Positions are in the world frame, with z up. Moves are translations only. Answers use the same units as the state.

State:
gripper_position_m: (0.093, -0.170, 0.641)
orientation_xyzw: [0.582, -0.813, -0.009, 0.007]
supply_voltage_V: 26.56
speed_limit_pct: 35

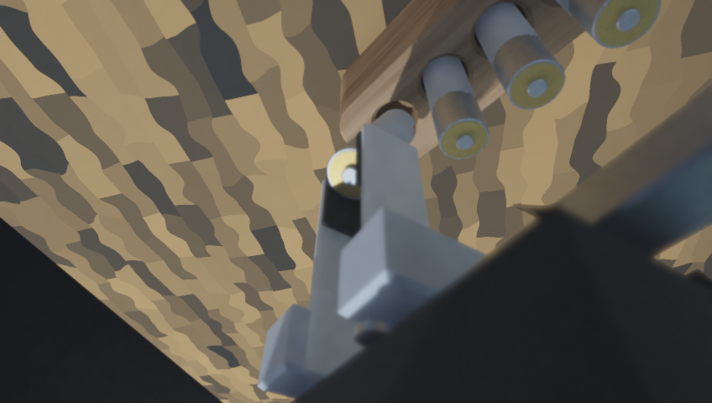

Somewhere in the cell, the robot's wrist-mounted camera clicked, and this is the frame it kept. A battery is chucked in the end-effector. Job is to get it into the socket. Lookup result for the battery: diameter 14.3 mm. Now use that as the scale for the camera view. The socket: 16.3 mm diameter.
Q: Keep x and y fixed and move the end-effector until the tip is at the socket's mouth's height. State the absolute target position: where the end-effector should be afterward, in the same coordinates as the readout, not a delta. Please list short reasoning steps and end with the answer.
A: Now at (0.093, -0.170, 0.641)
Move by (0.000, 0.000, -0.007)
x: 0.093 + 0.000 = 0.093
y: -0.170 + 0.000 = -0.170
z: 0.641 - 0.007 = 0.634
So: (0.093, -0.170, 0.634)
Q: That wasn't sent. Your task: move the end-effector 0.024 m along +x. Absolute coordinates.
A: (0.117, -0.170, 0.641)
